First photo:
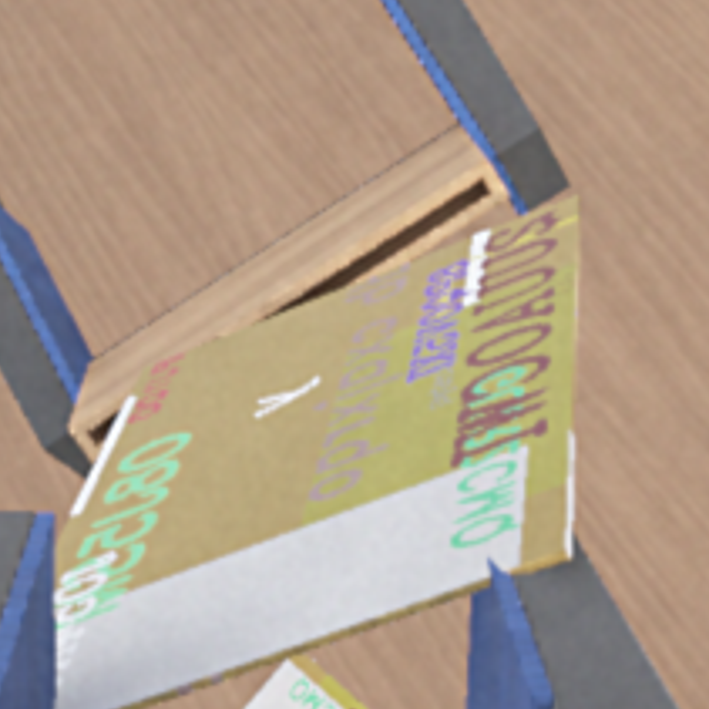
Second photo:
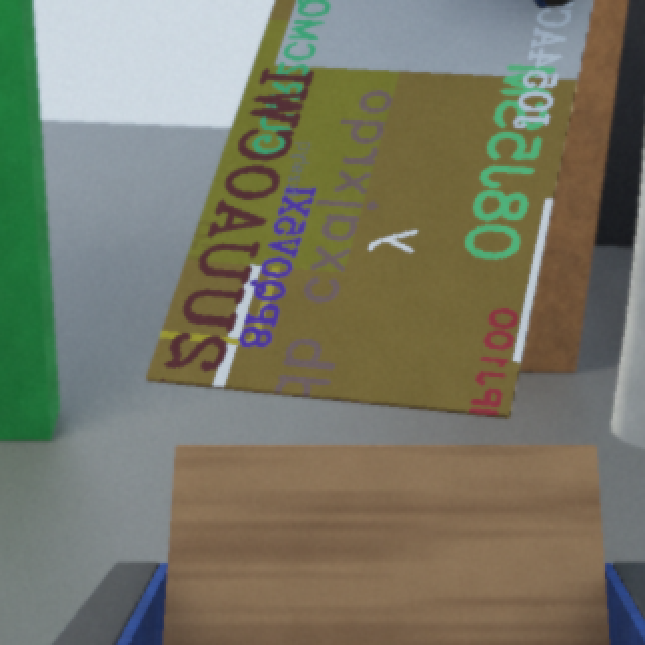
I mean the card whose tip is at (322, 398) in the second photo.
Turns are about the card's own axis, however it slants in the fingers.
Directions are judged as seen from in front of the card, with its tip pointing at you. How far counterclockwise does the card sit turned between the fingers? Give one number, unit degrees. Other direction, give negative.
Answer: -26
